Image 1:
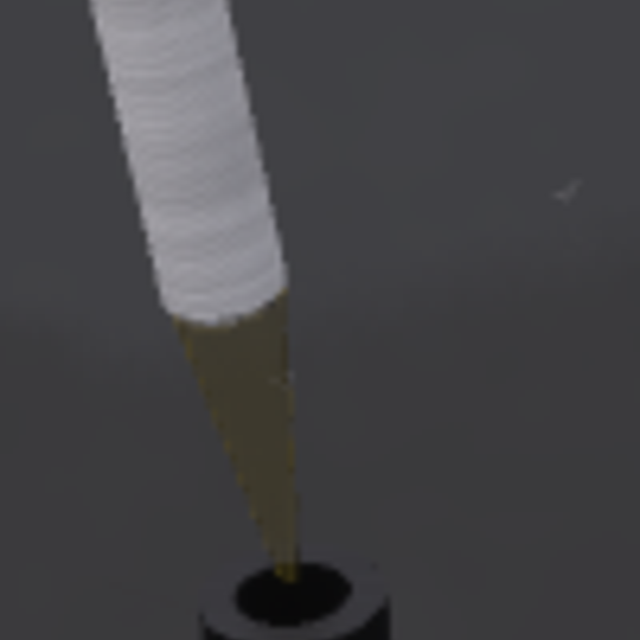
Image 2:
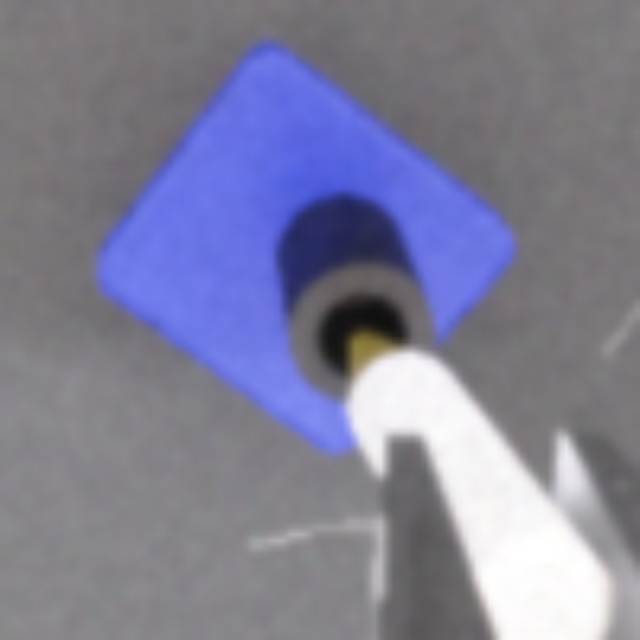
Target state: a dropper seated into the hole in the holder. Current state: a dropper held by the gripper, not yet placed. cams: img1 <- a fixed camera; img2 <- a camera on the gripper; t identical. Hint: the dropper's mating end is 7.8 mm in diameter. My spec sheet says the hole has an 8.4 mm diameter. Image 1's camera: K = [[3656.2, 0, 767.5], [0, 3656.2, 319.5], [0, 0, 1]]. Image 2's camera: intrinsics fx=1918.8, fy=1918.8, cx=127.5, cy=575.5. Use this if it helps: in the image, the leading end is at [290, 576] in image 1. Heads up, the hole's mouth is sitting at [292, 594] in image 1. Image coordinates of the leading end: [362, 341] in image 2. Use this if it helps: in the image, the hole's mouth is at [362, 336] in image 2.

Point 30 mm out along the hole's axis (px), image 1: [255, 223]
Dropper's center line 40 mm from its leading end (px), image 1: [174, 70]
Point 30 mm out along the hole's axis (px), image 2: [394, 457]
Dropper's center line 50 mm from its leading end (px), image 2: [469, 508]
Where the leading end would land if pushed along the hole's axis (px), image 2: [360, 335]
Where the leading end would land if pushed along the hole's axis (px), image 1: [292, 595]
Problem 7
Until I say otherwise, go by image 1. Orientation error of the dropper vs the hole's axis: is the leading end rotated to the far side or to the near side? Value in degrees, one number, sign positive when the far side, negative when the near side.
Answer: -1
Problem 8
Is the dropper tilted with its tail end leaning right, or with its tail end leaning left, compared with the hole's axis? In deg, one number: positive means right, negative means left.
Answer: -6
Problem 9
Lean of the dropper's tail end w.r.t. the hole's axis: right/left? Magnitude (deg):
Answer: Left, 6°
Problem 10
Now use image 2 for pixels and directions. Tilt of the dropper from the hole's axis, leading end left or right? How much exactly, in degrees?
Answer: Left, 5°
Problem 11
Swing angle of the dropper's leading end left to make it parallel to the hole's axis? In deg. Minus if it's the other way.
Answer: -5
